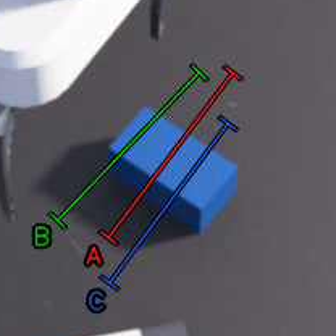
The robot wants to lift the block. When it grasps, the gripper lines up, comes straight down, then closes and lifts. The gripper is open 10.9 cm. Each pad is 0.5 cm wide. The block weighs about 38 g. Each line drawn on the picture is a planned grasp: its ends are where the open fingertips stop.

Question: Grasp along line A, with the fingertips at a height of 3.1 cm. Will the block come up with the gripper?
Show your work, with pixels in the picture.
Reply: Open fingertips: (108, 237) and (232, 73)
Way in: clear.
Between the pads: nothing. They close 0.5 cm short of it.
Answer: No.
